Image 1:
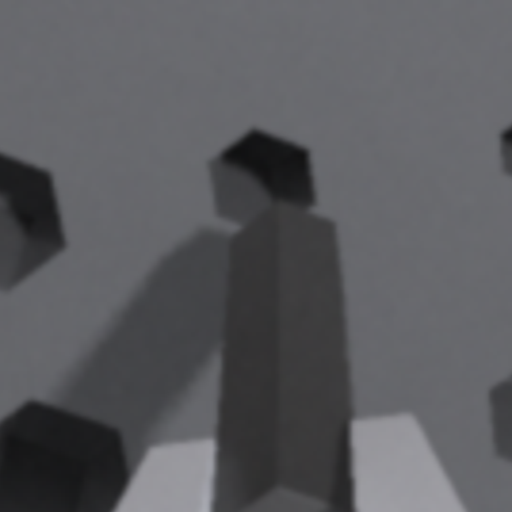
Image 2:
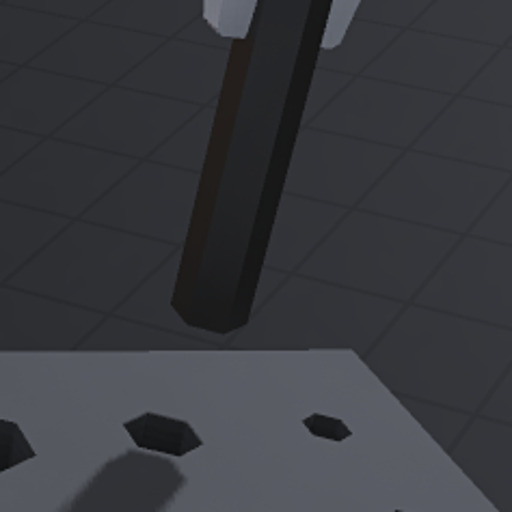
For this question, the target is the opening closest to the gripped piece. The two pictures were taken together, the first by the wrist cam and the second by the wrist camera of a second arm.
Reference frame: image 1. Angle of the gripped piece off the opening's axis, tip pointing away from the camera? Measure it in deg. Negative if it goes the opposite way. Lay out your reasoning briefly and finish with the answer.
Tip at (287, 255)
50 mm back along its center line: (289, 434)
If it were straight, that would be at (289, 434)
The difference has a component of 0.0 px away from the camera
At about 8.42 px/mm, that's 0.0 / 8.42 = 0.0 mm
Its rear end leans asin(0.0 / 50) = 0° that way
=> 0
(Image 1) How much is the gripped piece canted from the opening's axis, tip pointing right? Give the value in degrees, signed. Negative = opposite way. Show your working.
Tip at (287, 255)
50 mm back along its center line: (289, 434)
If it were straight, that would be at (289, 434)
The difference has a component of 0.0 px right
At about 9.54 px/mm, that's 0.0 / 9.54 = 0.0 mm
Its rear end leans asin(0.0 / 50) = 0° that way
=> 0
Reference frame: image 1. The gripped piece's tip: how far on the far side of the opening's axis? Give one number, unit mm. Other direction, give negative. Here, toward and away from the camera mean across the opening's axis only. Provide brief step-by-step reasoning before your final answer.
Image 1: tip at (287, 255), opening at (262, 184)
Image 2: tip at (208, 316), opening at (163, 433)
Let g be the gap along the axis, d the offset away from image 1's camera, and s the offset to the right in image 1
s ≈ 3.6 mm
In image 1 it looks 9.2 mm out along the axis: 0.34 g + 0.94 d - 0.02 s = 9.2
In image 2 it looks 25.6 mm out along the axis: 0.86 g - 0.47 d + 0.18 s = 25.6
Solving: g = 28.7 mm, d = -0.5 mm
=> -0.5
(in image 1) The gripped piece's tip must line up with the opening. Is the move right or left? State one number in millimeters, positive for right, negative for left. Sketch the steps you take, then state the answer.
Tip at (287, 255), opening at (262, 184)
Gap along the axis ≈ 28.7 mm
Pushed straight in, it lands at (286, 182)
Its miss has a component of 24.5 px right
Scale that way ≈ 6.81 px/mm
Offset = 24.5 / 6.81 = 3.6 mm
=> -3.6
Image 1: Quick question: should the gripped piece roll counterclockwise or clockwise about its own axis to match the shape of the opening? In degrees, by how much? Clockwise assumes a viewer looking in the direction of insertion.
0 degrees
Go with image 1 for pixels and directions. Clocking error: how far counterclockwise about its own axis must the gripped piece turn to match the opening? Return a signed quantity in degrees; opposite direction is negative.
0
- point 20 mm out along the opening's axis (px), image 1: (260, 233)
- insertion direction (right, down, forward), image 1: [-0.05, -0.43, 0.90]
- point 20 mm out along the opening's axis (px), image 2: (183, 352)
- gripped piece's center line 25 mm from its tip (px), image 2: (236, 204)
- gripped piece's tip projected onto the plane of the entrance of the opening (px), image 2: (179, 433)
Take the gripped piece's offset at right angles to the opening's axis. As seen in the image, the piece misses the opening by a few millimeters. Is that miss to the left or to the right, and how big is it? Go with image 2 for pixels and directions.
To the right, 3.2 mm
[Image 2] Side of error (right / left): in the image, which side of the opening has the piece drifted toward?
Right
